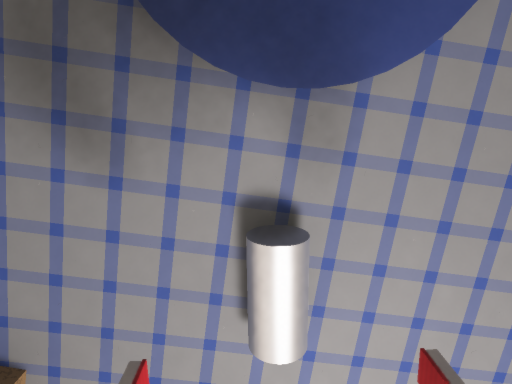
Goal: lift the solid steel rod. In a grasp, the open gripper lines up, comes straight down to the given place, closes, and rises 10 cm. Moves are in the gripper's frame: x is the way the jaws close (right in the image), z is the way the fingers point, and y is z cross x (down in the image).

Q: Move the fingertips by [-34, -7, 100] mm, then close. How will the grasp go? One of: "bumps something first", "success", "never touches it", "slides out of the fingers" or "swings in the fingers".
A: bumps something first

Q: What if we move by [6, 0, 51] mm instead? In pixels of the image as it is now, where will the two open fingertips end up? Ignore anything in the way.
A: [189, 301] and [382, 294]
